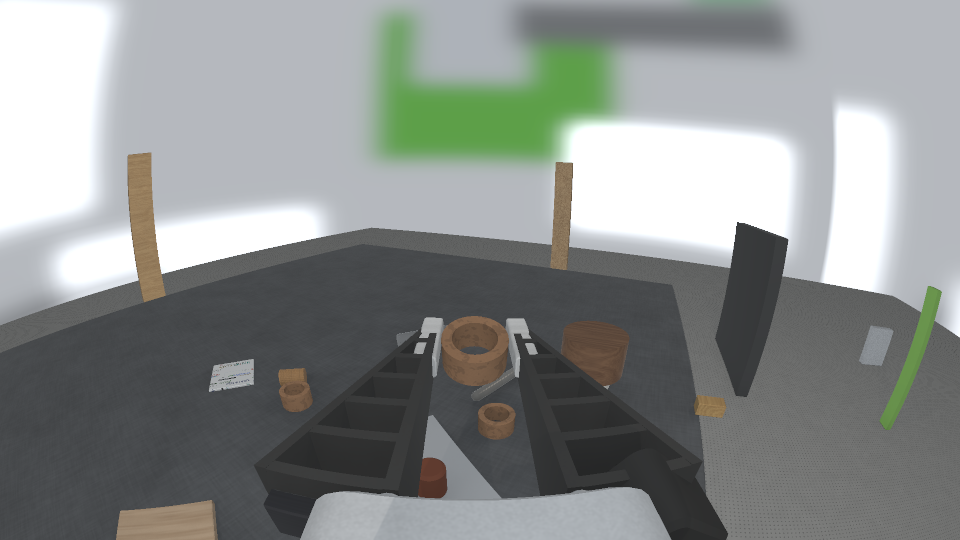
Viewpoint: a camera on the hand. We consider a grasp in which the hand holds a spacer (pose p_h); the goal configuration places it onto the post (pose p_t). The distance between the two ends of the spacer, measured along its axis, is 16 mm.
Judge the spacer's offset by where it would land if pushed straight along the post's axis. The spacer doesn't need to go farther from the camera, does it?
No, it doesn't.
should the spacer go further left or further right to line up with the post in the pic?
further left
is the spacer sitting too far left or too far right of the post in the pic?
too far right
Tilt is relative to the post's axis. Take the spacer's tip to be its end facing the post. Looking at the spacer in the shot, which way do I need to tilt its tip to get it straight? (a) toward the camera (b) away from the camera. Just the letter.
a
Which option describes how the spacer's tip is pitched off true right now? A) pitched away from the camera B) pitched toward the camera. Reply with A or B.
A
